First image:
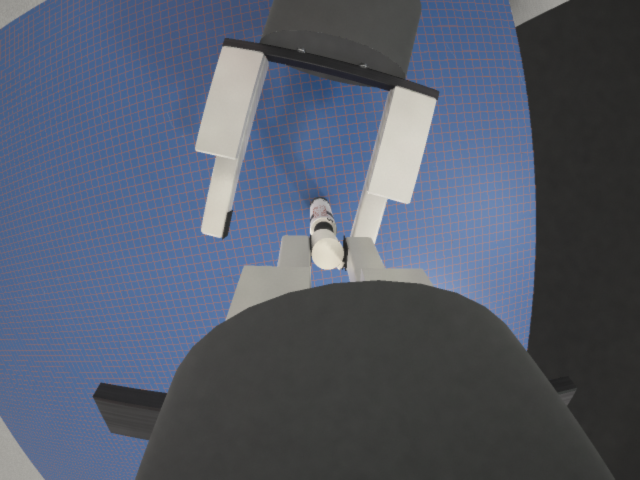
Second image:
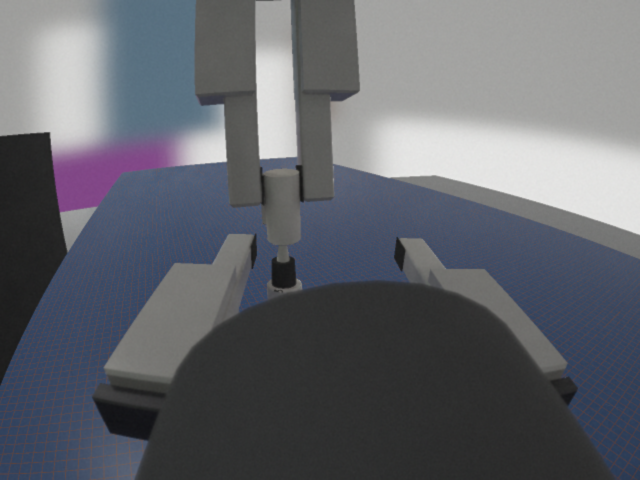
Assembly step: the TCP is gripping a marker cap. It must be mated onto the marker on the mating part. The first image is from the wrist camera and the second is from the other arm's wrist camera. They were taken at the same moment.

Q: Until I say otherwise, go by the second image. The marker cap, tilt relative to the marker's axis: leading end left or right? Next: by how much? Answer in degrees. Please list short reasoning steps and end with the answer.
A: Leading end at (284, 238)
30 mm back along its center line: (281, 172)
If it were straight, that would be at (282, 171)
The difference has a component of 1.4 px left
At about 2.38 px/mm, that's 1.4 / 2.38 = 0.6 mm
Its tail end leans asin(0.6 / 30) = 1° that way, so its leading end points right
Answer: Right, 1°

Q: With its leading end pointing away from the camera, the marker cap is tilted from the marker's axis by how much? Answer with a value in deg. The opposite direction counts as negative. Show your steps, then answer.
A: If it were straight, the marker cap would be seen about 71° from end-on
It's seen about 66° from end-on
Its tail end leans 71 - 66 = 5° toward the camera, so its leading end points away from the camera
Answer: 5

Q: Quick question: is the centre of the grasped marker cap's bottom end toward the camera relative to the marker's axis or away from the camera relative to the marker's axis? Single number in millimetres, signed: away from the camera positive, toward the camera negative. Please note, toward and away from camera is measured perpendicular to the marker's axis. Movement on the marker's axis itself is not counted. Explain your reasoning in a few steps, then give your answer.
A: The second image: leading end at (284, 238), marker at (282, 243)
The first image: leading end at (323, 242), marker at (324, 239)
Let g be the gap along the axis, d the offset away from the second image's camera, and s the offset to the right in the second image
s ≈ 0.7 mm
In the second image it looks 2.2 mm out along the axis: 0.94 g + 0.34 d = 2.2
In the first image it looks 1.6 mm out along the axis: 0.26 g + 0.91 d - 0.32 s = 1.6
Solving: g = 1.8 mm, d = 1.5 mm
Answer: 1.5
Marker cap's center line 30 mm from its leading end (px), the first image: (327, 253)
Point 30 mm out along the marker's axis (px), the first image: (327, 255)
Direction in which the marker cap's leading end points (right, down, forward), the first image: [-0.06, -0.17, 0.98]
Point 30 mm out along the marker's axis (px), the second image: (281, 176)
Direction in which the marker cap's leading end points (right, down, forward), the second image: [0.00, 0.91, 0.42]
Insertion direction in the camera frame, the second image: [0.00, 0.94, 0.33]
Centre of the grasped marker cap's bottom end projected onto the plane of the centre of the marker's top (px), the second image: (284, 242)
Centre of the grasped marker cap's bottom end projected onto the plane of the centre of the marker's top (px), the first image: (323, 241)

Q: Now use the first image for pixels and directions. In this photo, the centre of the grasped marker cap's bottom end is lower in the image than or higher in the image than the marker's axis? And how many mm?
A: Lower, 1.3 mm

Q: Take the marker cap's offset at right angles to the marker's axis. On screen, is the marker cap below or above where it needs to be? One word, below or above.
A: below
